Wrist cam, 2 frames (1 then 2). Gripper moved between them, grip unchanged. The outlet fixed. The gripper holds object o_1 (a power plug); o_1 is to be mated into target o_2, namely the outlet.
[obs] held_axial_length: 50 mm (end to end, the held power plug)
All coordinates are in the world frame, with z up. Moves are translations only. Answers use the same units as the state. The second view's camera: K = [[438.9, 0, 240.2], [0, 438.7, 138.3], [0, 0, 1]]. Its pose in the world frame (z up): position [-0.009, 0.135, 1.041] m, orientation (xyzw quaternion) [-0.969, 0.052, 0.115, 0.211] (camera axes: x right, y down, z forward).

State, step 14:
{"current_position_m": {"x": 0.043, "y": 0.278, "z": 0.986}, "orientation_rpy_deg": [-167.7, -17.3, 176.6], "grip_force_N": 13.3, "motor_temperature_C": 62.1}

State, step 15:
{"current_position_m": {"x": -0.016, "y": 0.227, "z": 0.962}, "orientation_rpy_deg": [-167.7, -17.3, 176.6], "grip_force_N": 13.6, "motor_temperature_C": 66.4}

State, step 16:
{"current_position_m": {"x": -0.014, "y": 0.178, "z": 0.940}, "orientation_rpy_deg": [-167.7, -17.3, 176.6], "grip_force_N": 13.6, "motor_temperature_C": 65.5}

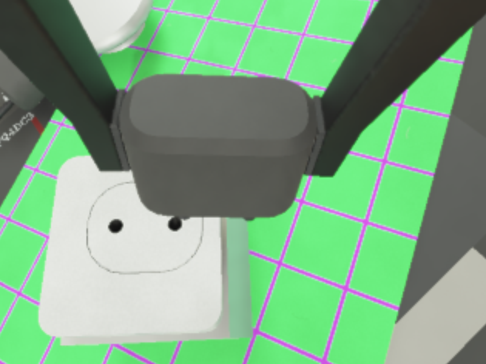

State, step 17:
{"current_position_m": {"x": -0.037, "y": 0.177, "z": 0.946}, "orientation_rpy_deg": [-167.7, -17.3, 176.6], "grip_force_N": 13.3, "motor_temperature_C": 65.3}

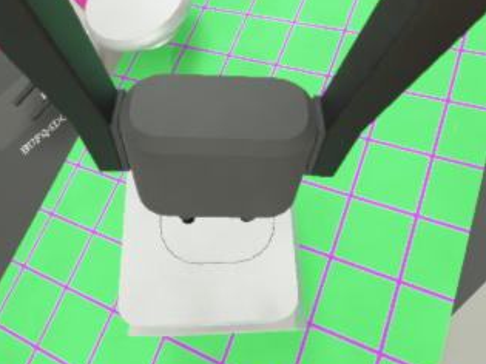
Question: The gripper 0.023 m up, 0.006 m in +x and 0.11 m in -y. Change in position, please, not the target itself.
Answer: {"x": 0.006, "y": -0.110, "z": 0.023}

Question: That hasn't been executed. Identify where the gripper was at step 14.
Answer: {"x": 0.043, "y": 0.278, "z": 0.986}

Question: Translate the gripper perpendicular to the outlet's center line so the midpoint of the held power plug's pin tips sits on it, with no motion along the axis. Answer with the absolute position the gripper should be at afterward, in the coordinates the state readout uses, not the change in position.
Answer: {"x": -0.037, "y": 0.180, "z": 0.946}
